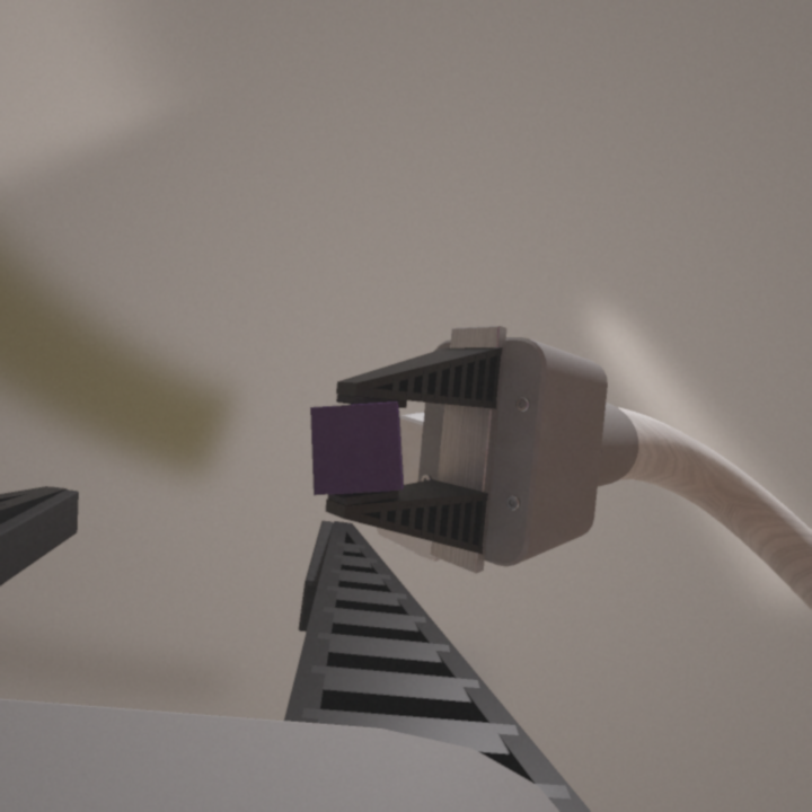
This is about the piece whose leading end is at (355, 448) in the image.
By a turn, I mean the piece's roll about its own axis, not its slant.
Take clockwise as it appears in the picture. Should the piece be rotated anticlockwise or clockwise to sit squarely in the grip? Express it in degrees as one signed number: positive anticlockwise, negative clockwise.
-9
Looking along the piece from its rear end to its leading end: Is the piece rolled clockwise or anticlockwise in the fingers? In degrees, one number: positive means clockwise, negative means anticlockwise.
+9
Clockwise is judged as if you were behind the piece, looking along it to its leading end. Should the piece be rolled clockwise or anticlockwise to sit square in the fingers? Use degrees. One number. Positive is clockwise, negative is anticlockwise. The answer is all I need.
-9
